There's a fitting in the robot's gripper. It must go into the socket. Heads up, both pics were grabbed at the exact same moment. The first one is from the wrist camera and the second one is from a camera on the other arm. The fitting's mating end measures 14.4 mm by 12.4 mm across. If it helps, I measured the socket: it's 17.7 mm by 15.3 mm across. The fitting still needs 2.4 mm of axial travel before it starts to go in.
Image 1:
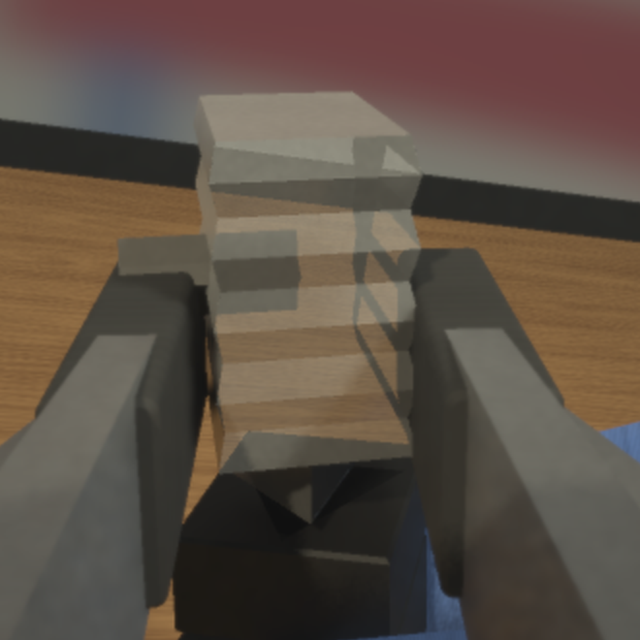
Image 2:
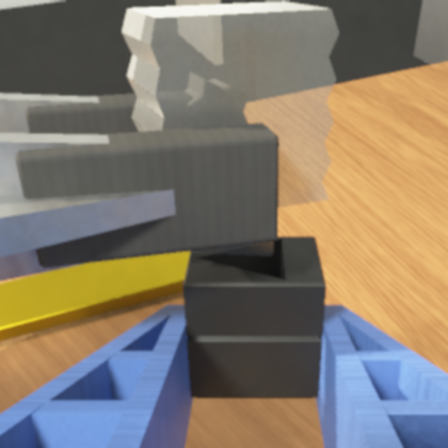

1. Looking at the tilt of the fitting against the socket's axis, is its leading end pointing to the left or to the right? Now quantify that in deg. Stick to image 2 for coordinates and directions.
1° right
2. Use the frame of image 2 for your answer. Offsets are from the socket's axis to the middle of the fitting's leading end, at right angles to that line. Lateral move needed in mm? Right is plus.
3.5 mm
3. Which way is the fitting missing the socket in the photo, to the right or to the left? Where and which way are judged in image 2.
It's missing it to the left.
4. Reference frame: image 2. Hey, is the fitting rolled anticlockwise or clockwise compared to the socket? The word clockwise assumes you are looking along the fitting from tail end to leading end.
Anticlockwise
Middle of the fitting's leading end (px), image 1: (298, 481)
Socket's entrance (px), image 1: (309, 486)
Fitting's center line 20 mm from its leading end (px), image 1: (295, 283)
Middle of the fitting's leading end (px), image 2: (234, 244)
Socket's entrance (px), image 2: (254, 257)
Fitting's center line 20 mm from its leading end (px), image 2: (230, 124)
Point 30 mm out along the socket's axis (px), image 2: (254, 71)
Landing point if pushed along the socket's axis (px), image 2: (234, 257)
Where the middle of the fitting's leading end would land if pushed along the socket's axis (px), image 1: (299, 504)
